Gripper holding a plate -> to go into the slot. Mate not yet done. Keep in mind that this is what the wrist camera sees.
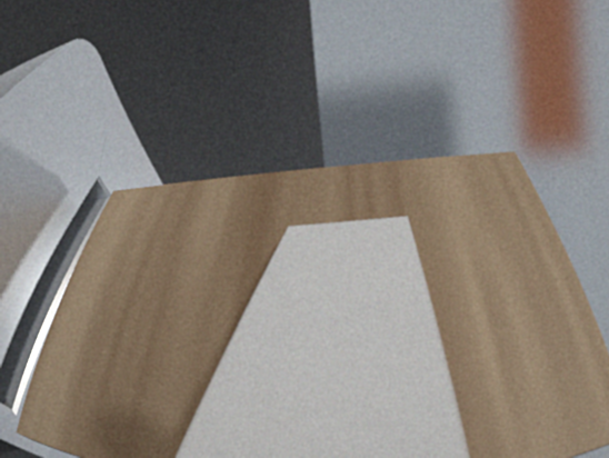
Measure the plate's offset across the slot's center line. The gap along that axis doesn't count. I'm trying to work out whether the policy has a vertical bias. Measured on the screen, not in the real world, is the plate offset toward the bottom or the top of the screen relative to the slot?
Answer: Bottom
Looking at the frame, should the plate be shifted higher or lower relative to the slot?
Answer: Higher
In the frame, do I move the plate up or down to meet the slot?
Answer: up
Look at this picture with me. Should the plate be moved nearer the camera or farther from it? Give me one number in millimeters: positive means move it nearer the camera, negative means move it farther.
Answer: -3.3 mm
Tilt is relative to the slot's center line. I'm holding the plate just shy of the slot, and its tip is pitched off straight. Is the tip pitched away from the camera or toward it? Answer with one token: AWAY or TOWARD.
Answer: TOWARD
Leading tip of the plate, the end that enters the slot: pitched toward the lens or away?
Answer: Toward the lens
